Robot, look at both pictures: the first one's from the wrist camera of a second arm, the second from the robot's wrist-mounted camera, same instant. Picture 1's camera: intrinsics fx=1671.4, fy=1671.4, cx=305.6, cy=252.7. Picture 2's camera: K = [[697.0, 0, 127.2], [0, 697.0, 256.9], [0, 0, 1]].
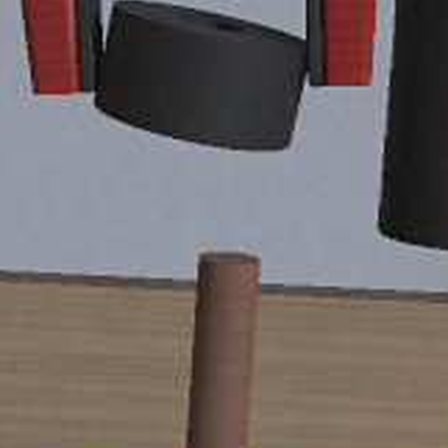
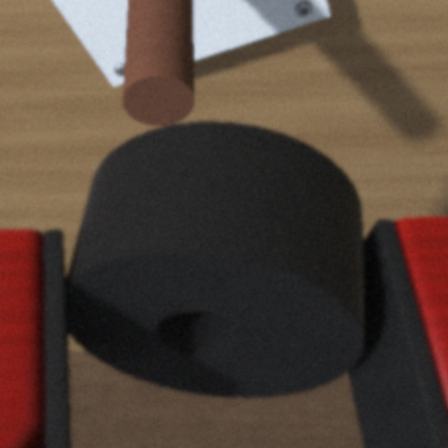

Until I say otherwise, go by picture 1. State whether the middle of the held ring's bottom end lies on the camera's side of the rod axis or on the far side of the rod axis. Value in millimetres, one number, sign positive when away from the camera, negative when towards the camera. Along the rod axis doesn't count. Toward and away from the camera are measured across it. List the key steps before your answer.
Picture 1: leading end at (192, 124), rod at (229, 258)
Picture 2: leading end at (221, 215), rod at (158, 102)
Let g be the gap along the axis, d the offset away from picture 1's camera, and s the offset to the right in picture 1
s ≈ -8.9 mm
In picture 1 it looks 24.6 mm out along the axis: 0.98 g + 0.2 d = 24.6
In picture 2 it looks 15.5 mm out along the axis: 0.74 g + 0.67 d - 0.03 s = 15.5
Solving: g = 26.4 mm, d = -6.4 mm
Answer: -6.4
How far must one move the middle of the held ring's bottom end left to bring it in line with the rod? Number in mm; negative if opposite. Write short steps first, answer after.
Leading end at (192, 124), rod at (229, 258)
Gap along the axis ≈ 26.4 mm
Pushed straight on, it lands at (183, 261)
Its miss has a component of 46.1 px left
Scale that way ≈ 5.19 px/mm
Offset = 46.1 / 5.19 = 8.9 mm
Answer: -8.9
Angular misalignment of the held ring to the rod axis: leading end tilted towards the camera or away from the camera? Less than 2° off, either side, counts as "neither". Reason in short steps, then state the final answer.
If it were straight, the held ring would be seen about 83° from end-on
It's seen about 80° from end-on
Its rear end leans 83 - 80 = 3° towards the camera, so its leading end points away from the camera
Answer: away
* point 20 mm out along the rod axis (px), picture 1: (237, 156)
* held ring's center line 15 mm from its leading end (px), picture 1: (208, 46)
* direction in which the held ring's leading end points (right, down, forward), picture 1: [-0.22, 0.95, 0.23]
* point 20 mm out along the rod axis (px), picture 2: (156, 201)
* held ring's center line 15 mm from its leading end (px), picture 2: (209, 308)
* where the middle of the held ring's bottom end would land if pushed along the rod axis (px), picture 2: (216, 76)
